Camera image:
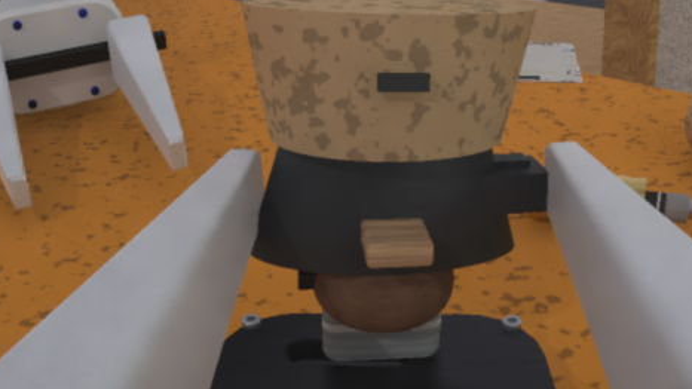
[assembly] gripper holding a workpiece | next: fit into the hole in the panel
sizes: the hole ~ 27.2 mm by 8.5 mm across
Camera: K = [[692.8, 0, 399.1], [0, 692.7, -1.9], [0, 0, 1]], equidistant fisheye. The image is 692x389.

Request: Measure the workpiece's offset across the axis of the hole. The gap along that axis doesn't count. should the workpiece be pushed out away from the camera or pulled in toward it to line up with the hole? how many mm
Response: pushed out away from the camera, 1 mm
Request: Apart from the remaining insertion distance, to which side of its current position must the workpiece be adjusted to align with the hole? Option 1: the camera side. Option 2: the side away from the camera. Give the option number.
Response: 2
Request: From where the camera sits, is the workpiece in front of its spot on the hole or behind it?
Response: in front
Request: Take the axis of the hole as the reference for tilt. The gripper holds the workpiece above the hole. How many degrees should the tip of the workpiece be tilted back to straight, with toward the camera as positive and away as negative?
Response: -4°
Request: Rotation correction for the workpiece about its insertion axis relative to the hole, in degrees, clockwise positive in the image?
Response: +8
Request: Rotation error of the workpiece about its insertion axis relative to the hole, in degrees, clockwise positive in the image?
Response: -8
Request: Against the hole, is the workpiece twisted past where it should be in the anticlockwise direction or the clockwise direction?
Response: anticlockwise
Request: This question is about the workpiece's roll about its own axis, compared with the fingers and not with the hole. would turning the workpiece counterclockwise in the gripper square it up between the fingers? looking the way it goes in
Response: no
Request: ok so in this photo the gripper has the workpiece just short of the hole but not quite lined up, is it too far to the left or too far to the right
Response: too far to the right
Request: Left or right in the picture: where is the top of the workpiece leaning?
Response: Right
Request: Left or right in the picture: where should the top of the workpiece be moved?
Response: Left
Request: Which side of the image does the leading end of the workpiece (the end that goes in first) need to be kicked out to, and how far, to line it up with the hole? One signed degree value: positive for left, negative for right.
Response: -2°
